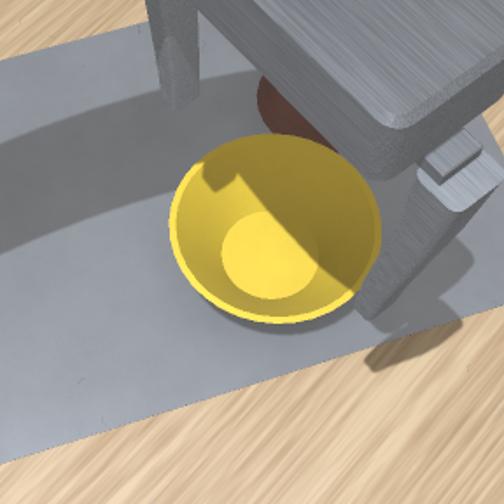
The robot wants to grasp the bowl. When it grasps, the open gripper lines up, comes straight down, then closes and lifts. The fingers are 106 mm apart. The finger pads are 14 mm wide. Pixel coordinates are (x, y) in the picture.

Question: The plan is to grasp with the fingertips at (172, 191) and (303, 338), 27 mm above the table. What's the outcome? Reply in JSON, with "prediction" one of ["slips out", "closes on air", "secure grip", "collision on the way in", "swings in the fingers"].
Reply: {"prediction": "secure grip"}
